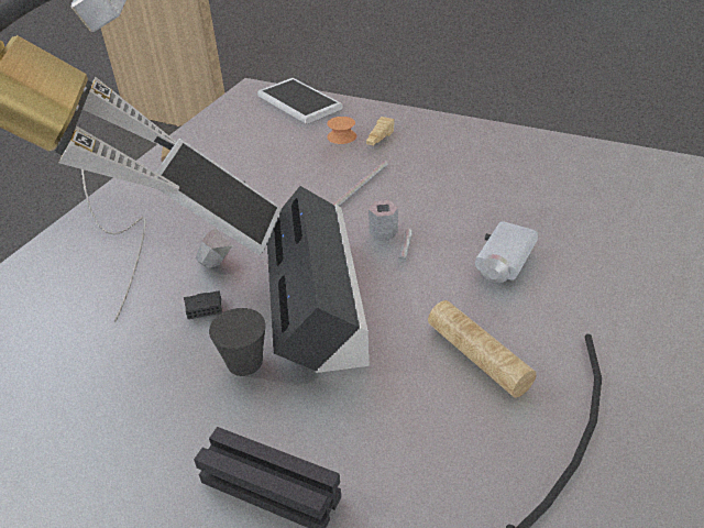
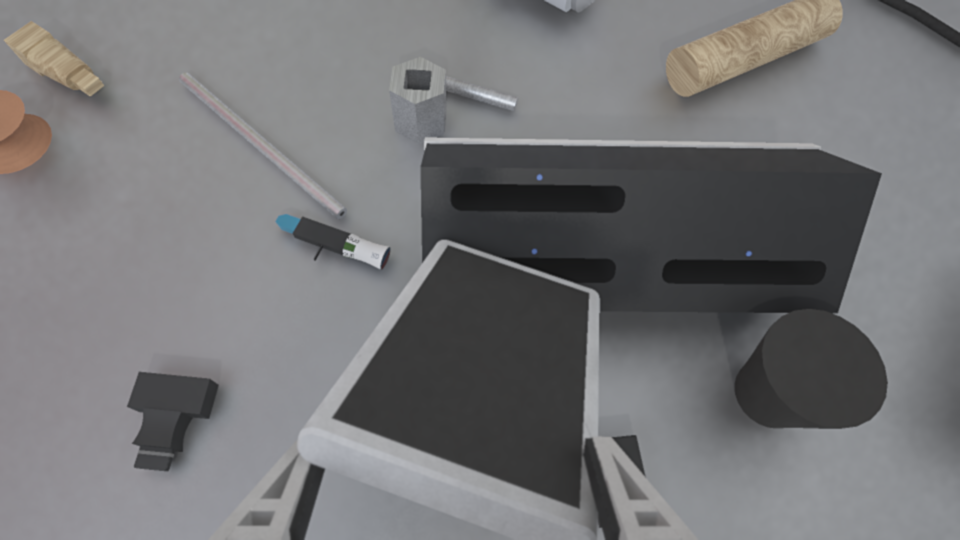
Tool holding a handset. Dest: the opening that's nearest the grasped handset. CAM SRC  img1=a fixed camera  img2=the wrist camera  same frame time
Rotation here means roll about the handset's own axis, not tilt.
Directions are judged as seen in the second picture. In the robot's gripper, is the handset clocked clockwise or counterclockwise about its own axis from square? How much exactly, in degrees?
clockwise, 14°
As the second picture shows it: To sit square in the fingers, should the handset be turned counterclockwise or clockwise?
counterclockwise
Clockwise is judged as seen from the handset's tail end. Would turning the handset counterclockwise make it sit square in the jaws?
yes
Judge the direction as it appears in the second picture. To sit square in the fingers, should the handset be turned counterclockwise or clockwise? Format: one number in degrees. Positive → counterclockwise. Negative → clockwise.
14
